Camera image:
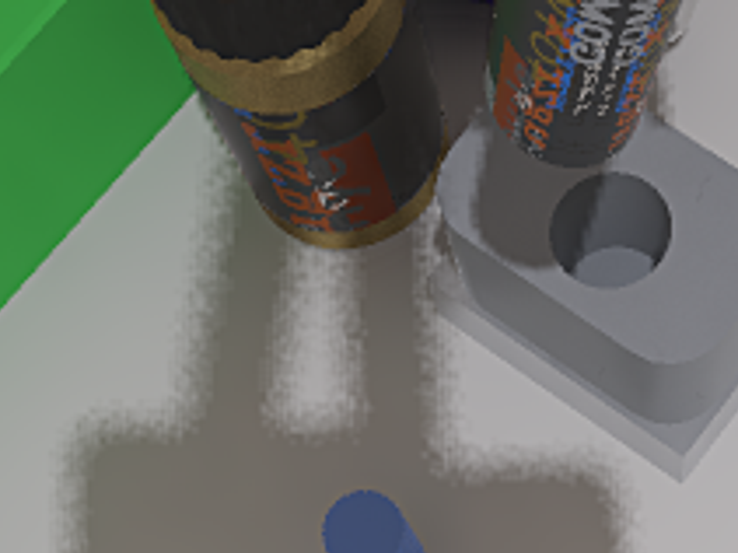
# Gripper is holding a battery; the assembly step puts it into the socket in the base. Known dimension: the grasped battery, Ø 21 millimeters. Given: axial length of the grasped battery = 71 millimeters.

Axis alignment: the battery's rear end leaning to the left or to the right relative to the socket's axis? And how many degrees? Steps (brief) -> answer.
Lower end at (563, 92)
10 mm back along its center line: (579, 30)
If it were straight, that would be at (555, 26)
The difference has a component of 23.2 px to the right
At about 8.22 px/mm, that's 23.2 / 8.22 = 2.8 mm
Its rear end leans asin(2.8 / 10) = 16° that way, so its lower end points to the left
=> Right, 16°
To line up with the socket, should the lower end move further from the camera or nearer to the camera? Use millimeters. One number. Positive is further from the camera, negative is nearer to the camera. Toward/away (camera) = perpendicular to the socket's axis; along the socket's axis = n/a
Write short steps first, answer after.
Lower end at (563, 92), socket at (610, 230)
Gap along the axis ≈ 55.5 mm
Pushed straight in, it lands at (590, 332)
Its miss has a component of 99.3 px nearer to the camera
Scale that way ≈ 5.09 px/mm
Offset = 99.3 / 5.09 = 19.5 mm
=> 19.5
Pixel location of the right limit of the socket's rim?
(671, 222)
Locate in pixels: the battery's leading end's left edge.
(484, 86)
